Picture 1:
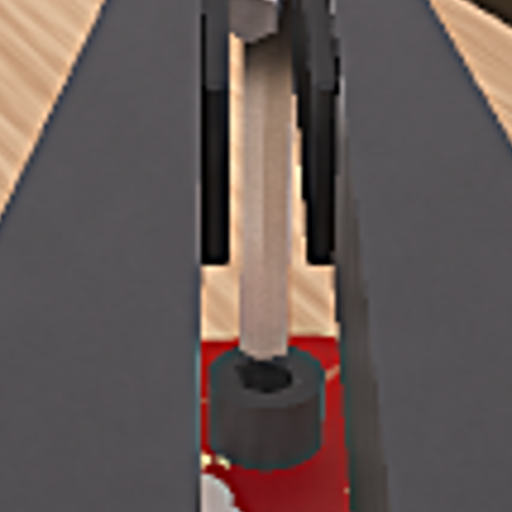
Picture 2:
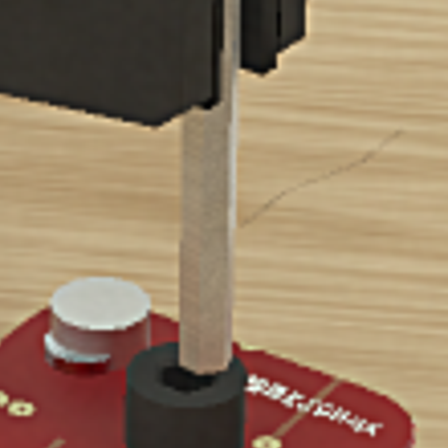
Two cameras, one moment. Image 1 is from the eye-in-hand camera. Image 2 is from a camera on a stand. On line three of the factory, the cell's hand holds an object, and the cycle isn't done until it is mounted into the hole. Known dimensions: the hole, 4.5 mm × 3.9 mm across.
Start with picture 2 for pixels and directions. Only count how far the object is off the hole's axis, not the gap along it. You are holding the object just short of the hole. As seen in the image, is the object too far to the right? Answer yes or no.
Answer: Yes

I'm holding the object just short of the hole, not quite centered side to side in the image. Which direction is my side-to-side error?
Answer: Rightward.

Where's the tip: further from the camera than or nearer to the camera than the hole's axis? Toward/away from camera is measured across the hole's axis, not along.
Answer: nearer

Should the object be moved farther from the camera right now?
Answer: Yes

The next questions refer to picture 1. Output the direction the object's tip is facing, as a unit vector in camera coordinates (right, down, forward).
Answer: [0.00, 0.91, 0.41]

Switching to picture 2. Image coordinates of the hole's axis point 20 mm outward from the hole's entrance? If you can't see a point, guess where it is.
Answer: (196, 137)

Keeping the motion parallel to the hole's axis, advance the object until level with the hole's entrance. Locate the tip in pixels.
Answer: (204, 380)

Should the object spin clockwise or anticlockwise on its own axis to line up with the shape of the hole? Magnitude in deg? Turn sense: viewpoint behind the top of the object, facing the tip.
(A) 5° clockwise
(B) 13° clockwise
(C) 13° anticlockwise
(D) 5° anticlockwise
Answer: C

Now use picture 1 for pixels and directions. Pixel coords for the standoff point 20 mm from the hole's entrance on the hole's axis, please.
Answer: (269, 147)

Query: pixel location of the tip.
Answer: (264, 347)

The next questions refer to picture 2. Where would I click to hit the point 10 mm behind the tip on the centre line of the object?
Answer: (207, 245)

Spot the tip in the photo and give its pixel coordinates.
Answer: (205, 362)

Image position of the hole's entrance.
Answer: (186, 373)

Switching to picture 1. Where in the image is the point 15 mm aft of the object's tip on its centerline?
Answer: (266, 180)

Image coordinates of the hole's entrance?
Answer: (266, 374)

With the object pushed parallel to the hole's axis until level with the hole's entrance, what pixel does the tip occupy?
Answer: (264, 363)

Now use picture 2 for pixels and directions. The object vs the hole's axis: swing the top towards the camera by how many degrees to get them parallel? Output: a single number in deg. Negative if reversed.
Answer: 1
